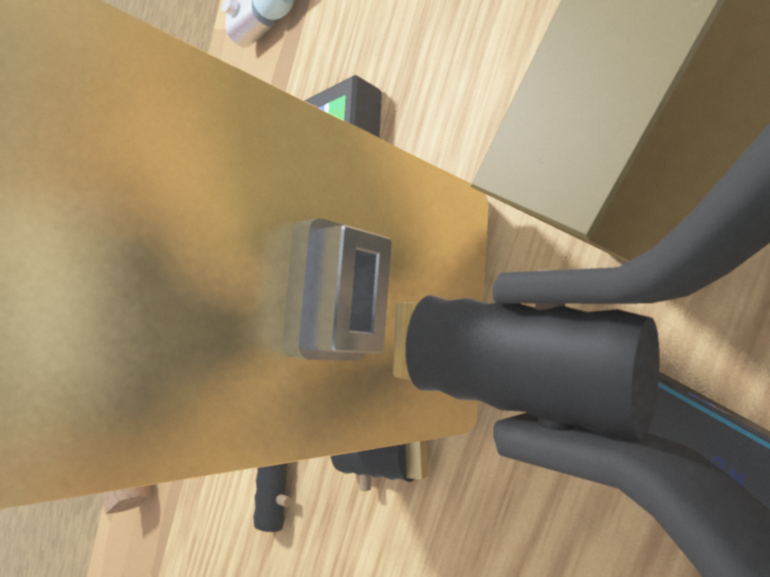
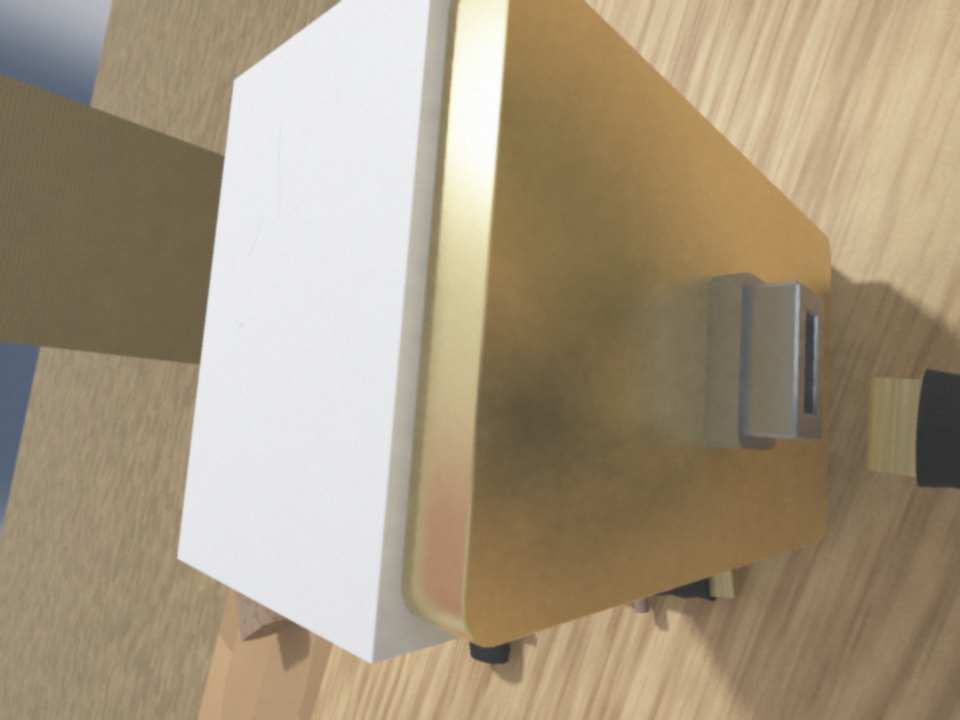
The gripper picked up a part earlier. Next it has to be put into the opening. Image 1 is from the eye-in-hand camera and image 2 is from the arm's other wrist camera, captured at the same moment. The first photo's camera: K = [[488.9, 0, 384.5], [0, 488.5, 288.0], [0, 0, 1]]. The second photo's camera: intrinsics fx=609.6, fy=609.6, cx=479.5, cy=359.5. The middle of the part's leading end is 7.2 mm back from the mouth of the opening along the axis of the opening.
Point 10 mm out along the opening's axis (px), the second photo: (889, 362)
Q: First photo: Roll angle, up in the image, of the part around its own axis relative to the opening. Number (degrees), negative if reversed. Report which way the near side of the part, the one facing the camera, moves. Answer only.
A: -6
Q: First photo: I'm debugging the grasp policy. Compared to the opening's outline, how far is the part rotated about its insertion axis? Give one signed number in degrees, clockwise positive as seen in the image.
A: -6°
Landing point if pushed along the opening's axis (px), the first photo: (372, 336)
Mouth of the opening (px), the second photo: (811, 363)
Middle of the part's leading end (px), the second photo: (870, 422)
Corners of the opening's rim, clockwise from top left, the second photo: (806, 311), (817, 317), (815, 414), (804, 412)
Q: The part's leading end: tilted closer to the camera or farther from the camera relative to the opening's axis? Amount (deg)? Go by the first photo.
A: 0°
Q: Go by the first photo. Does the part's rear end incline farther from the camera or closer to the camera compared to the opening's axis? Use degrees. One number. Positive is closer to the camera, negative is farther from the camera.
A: 0
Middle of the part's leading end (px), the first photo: (400, 338)
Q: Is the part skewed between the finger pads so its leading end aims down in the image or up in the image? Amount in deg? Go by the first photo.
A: 4° up
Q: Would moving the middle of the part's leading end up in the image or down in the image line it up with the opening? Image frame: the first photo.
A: Up
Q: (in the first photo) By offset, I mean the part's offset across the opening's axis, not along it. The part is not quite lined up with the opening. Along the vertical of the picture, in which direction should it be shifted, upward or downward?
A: Upward
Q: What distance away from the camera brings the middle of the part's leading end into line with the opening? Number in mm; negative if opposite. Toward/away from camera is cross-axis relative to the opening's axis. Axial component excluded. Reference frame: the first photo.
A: -2
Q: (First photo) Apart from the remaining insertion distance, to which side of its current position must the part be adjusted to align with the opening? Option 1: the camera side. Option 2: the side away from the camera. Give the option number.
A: 1
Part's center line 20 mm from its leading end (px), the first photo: (497, 354)
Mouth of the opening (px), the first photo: (364, 291)
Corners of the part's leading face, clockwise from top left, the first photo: (396, 303), (408, 303), (405, 372), (392, 374)
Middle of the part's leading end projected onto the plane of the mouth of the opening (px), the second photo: (815, 419)
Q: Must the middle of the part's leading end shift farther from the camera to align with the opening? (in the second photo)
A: No
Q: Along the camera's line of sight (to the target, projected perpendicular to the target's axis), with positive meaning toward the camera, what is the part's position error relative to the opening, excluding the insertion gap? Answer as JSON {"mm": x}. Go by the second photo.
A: {"mm": -2}
